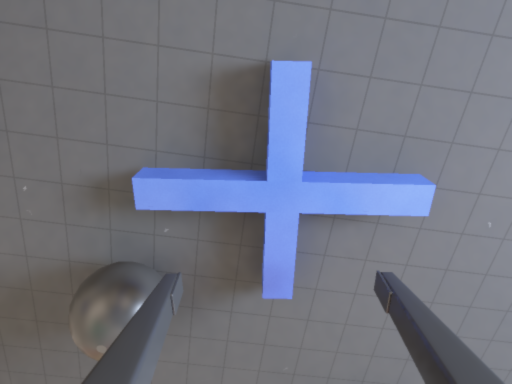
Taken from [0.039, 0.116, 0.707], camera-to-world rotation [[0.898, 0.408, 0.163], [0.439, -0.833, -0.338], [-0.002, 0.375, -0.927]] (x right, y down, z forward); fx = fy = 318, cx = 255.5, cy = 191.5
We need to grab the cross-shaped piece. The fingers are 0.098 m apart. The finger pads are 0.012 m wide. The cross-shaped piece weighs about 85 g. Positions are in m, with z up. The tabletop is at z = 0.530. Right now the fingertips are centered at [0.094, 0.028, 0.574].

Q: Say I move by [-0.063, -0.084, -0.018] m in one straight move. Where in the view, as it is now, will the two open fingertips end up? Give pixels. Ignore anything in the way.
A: [44, 326] and [202, 325]

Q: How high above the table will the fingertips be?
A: 0.026 m

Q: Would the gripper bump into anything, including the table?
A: Yes

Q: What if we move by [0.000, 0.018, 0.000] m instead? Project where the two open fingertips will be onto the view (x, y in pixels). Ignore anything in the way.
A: [195, 255] and [395, 253]

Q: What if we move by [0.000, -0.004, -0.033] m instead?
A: [191, 252] and [352, 250]

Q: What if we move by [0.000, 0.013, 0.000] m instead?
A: [191, 262] and [389, 260]

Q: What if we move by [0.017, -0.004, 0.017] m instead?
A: [205, 322] and [412, 320]
